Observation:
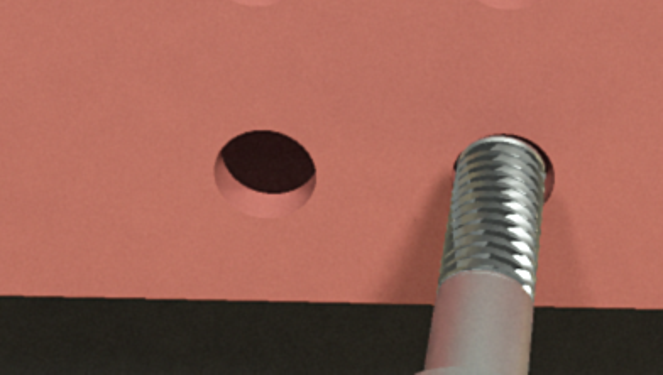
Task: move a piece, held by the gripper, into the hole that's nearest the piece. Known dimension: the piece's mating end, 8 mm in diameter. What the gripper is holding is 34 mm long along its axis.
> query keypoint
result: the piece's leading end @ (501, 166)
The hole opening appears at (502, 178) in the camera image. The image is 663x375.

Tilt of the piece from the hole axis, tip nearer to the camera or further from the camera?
nearer
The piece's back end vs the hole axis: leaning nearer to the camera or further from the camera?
further
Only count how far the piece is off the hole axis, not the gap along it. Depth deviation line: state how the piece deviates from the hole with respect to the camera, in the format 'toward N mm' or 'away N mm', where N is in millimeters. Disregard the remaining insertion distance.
toward 4 mm
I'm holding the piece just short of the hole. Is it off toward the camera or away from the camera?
It's off toward the camera.
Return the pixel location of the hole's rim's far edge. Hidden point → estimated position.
(505, 222)
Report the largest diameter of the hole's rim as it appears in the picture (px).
104 px
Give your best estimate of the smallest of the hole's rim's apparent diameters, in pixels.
88 px
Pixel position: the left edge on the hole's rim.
(451, 181)
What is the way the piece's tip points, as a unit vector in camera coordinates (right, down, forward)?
[0.14, -0.58, 0.80]
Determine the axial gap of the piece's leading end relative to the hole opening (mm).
4 mm
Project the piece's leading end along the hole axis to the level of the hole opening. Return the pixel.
(500, 143)
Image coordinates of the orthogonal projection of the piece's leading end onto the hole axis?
(504, 202)
